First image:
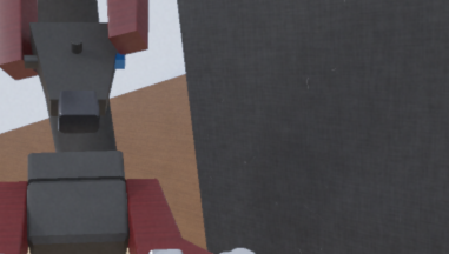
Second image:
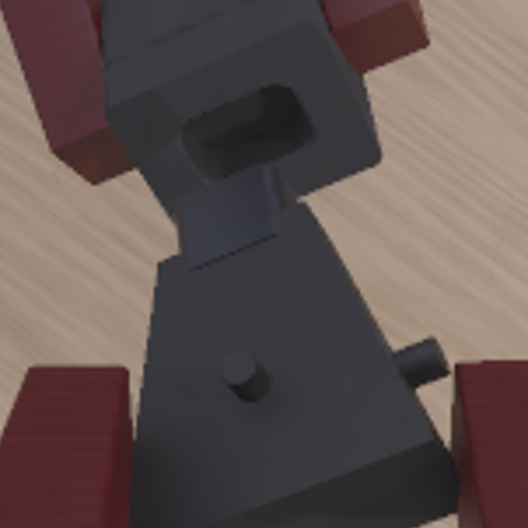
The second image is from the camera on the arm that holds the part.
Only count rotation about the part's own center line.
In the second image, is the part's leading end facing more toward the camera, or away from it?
away

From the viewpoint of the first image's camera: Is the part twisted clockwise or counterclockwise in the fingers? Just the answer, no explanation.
clockwise

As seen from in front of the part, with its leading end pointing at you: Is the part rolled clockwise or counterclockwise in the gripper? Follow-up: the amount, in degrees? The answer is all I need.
clockwise, 23.2°

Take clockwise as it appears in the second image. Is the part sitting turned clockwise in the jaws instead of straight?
no

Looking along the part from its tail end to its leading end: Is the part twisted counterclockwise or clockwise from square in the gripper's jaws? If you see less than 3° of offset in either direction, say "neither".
counterclockwise
